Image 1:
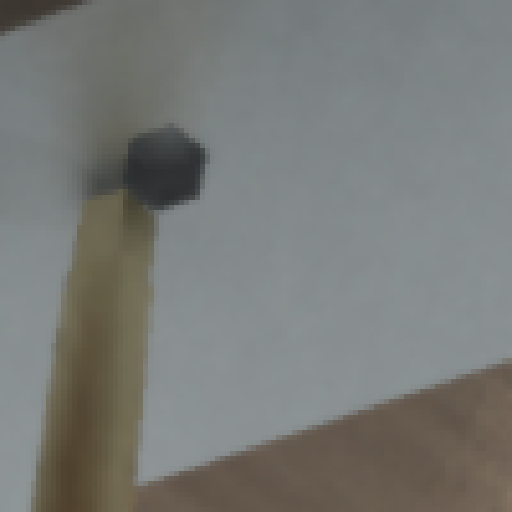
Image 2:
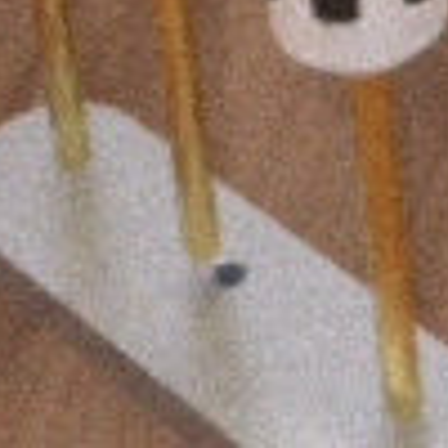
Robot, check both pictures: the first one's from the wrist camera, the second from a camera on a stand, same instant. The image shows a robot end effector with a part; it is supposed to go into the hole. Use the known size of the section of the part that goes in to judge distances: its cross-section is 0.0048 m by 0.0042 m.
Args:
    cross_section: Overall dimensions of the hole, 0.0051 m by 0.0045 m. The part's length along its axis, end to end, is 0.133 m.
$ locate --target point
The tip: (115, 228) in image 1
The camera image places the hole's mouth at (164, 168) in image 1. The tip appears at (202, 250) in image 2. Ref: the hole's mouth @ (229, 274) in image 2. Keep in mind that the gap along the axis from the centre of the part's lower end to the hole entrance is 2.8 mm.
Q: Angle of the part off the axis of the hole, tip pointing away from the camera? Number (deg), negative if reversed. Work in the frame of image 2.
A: -0.7
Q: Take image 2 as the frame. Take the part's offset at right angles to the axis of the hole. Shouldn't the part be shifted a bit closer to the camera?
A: Yes
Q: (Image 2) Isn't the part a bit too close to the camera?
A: No
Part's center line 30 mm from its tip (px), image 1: (90, 439)
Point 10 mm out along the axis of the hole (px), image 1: (161, 229)
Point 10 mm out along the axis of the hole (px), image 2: (221, 212)
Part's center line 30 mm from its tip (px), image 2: (176, 57)
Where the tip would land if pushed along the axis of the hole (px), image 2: (204, 268)
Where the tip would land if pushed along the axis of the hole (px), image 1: (117, 211)
